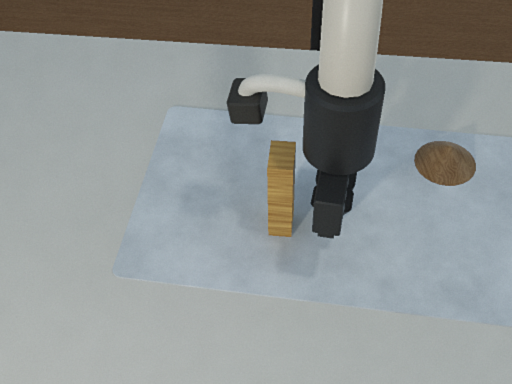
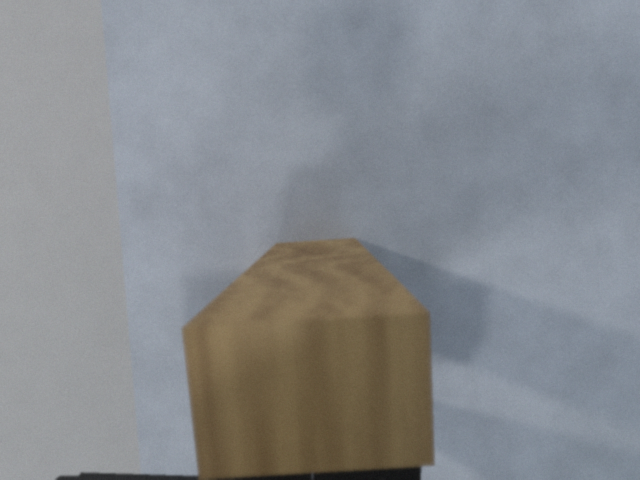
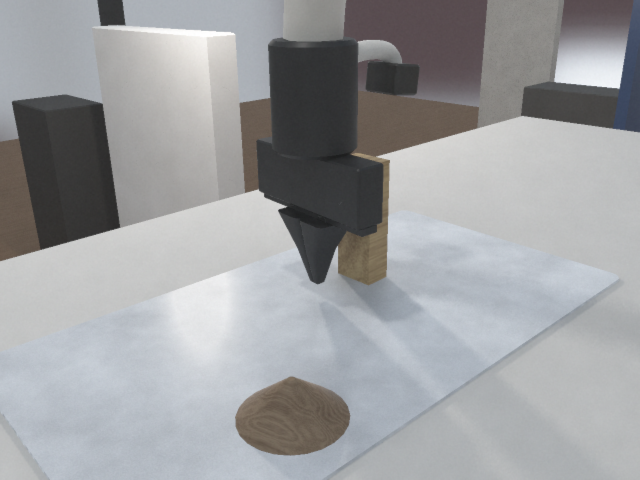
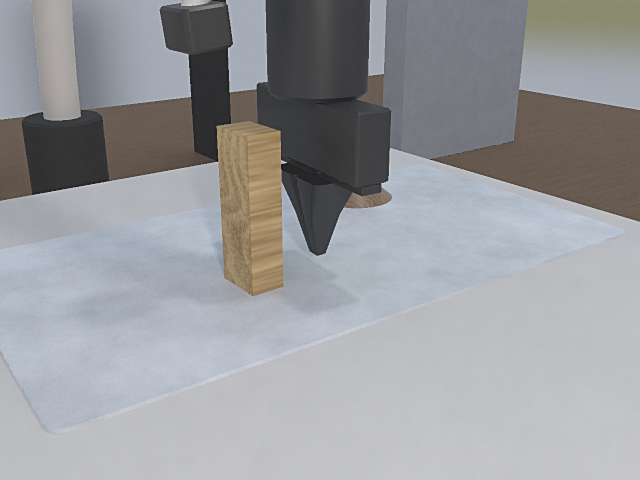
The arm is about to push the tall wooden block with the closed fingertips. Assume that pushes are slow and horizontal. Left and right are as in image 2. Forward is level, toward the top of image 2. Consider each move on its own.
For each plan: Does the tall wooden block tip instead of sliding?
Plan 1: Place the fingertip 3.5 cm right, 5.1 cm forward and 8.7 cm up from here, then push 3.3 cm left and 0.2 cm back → Yes.
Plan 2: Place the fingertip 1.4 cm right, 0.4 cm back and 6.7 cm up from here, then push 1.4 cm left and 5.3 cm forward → Yes.
